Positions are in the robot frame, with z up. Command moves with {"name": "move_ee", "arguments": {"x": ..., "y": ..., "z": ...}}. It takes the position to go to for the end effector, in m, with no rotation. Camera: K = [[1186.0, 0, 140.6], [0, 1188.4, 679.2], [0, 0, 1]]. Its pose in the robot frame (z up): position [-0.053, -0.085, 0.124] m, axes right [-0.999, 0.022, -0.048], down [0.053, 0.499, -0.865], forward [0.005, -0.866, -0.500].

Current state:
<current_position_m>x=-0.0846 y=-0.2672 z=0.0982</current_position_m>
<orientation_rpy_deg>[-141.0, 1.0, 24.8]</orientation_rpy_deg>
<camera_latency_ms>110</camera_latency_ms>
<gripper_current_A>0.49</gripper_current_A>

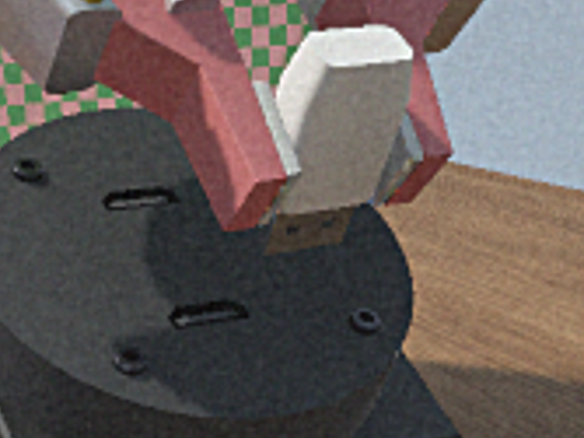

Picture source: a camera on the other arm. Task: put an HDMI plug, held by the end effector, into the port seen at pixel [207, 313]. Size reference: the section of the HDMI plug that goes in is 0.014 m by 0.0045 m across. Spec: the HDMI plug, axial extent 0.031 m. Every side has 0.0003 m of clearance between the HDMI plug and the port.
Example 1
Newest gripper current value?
0.49 A
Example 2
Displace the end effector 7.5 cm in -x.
{"name": "move_ee", "arguments": {"x": -0.1596, "y": -0.2672, "z": 0.0982}}
